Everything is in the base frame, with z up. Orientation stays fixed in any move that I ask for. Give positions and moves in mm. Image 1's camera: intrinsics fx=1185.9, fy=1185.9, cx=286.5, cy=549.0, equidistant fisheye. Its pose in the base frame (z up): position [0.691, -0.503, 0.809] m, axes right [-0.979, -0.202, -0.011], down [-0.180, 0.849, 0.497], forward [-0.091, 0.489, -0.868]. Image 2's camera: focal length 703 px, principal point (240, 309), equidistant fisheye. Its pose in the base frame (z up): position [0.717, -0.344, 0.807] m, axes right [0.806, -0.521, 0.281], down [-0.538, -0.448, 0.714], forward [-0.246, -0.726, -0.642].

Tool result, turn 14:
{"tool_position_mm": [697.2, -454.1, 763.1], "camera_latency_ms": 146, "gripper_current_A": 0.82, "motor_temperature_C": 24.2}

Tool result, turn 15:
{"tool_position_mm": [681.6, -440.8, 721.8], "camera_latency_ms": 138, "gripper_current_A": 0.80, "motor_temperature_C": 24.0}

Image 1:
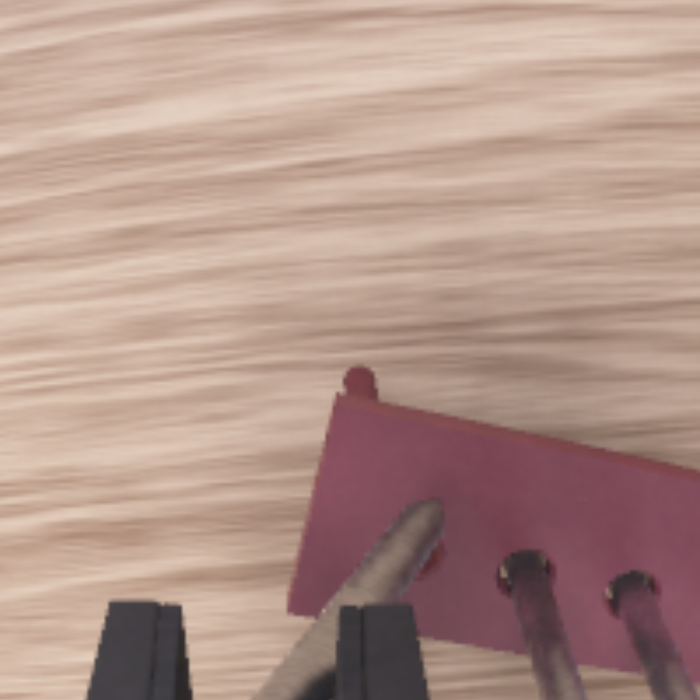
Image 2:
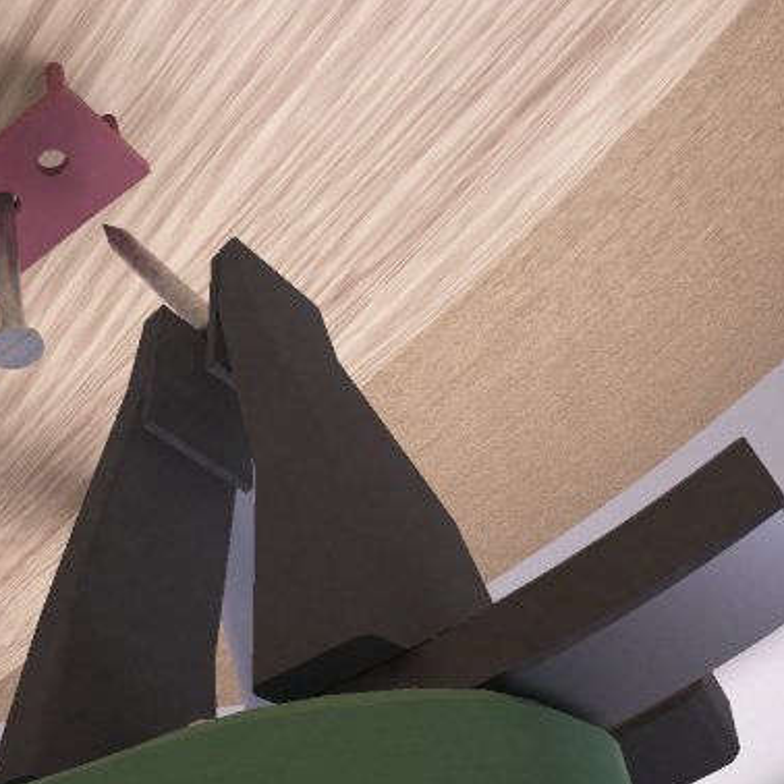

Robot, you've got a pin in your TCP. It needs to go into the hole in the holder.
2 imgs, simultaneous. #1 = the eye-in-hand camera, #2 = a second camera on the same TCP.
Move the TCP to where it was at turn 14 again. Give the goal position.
[697.2, -454.1, 763.1]

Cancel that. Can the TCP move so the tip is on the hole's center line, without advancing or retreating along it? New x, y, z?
[679.8, -425.7, 721.8]

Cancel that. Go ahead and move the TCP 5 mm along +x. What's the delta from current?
[5.0, 0.0, 0.0]
